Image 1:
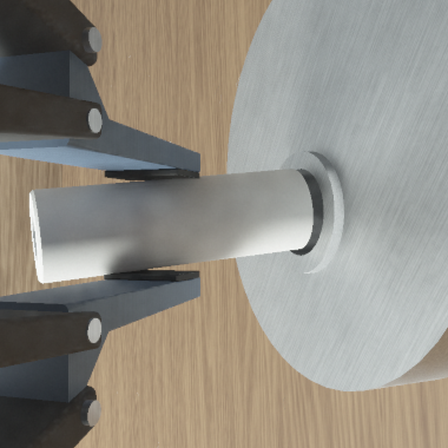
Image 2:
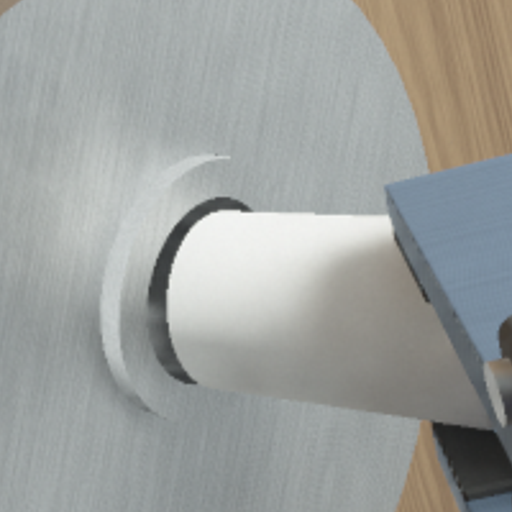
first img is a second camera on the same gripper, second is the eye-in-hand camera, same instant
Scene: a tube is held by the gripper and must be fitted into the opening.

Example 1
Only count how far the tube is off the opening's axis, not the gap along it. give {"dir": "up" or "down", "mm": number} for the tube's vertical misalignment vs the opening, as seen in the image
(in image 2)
{"dir": "down", "mm": 0.7}
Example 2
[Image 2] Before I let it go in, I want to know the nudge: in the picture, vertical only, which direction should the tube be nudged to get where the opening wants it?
Up
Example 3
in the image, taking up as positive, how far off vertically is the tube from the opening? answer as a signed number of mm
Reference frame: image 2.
-0.7 mm
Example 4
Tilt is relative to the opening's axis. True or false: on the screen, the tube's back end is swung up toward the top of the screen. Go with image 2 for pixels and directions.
True
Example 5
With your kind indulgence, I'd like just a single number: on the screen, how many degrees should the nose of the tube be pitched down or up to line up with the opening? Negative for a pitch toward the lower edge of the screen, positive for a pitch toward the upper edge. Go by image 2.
+8°
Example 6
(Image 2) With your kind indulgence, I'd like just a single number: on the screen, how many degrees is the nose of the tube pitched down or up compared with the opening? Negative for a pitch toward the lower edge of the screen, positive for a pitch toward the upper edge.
-8°
